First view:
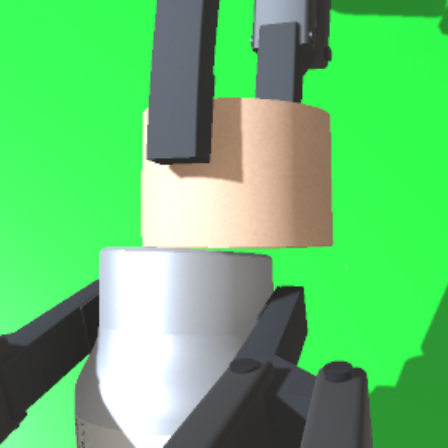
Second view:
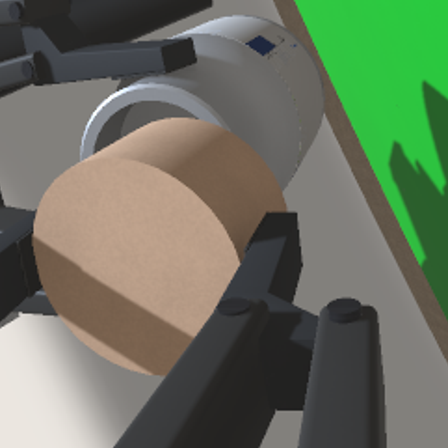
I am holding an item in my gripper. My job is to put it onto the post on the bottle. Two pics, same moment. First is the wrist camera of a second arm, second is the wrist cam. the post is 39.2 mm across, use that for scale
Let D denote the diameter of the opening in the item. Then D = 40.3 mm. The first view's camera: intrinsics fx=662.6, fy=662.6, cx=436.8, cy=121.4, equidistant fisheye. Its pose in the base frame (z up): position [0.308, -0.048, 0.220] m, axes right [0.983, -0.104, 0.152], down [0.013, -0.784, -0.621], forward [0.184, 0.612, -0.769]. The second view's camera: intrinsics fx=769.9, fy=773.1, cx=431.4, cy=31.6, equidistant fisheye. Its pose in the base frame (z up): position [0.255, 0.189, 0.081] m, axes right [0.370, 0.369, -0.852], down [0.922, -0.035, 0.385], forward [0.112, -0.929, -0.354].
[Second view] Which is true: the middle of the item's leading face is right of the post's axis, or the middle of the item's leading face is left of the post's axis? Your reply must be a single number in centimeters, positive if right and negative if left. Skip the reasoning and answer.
0.78
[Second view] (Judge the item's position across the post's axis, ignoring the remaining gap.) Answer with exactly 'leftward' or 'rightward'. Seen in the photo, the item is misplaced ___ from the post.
rightward
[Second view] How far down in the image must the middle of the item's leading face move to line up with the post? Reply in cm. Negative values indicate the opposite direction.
-0.89
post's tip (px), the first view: (186, 253)
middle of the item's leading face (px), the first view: (237, 247)
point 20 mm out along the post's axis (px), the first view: (189, 164)
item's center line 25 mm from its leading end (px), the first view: (236, 138)
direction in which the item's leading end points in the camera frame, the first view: [0.04, 0.99, -0.16]
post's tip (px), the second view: (158, 172)
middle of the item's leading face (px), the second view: (192, 216)
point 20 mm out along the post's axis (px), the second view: (123, 203)
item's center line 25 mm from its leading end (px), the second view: (143, 262)
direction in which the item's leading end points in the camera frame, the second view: [0.09, -0.13, 0.99]
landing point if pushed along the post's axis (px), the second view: (195, 212)
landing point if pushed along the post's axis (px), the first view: (237, 255)
